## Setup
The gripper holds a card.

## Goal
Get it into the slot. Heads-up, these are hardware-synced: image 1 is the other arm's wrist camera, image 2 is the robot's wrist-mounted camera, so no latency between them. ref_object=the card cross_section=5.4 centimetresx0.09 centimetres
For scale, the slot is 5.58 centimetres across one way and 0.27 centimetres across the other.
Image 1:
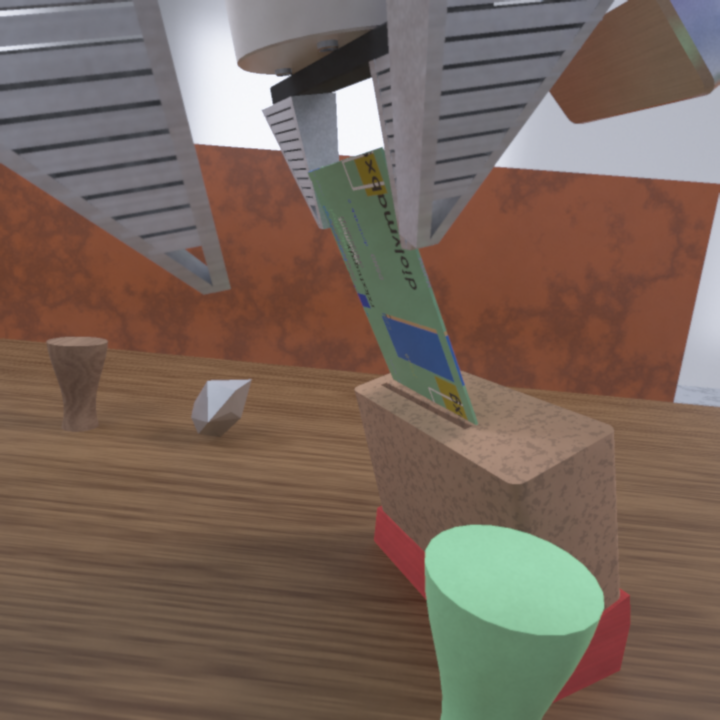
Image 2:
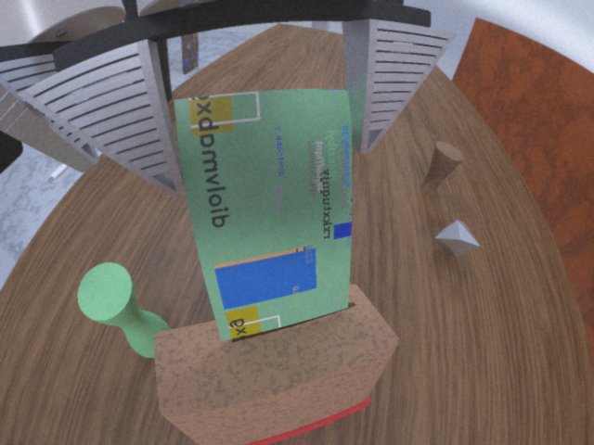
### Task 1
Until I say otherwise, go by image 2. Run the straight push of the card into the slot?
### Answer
Not yet. Swing the card's rear end 4 degrees to the right and 10 degrees nearer to the camera, pivoting on its tip. Turn it 2 degrees anticlockwise, as seen from its rear end. Shift the card 4 mm to the right and 3 mm further from the camera. Then guide it straight in.
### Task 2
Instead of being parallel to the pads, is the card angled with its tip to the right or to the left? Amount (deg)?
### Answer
5 degrees left
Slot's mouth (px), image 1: (420, 402)
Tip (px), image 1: (430, 399)
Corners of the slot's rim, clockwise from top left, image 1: (380, 384), (385, 382), (471, 425), (465, 428)
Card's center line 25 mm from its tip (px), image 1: (407, 340)
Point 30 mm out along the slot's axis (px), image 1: (405, 326)
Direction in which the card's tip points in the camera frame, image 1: [0.37, 0.84, 0.40]
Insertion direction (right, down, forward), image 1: [0.21, 0.92, 0.33]
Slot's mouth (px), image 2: (297, 321)
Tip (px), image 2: (287, 324)
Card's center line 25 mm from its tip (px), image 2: (282, 273)
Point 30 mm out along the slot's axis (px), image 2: (298, 269)
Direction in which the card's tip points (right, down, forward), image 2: [0.05, 0.93, 0.38]
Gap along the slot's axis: 2 mm
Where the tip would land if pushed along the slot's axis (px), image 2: (287, 328)
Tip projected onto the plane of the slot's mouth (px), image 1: (431, 404)
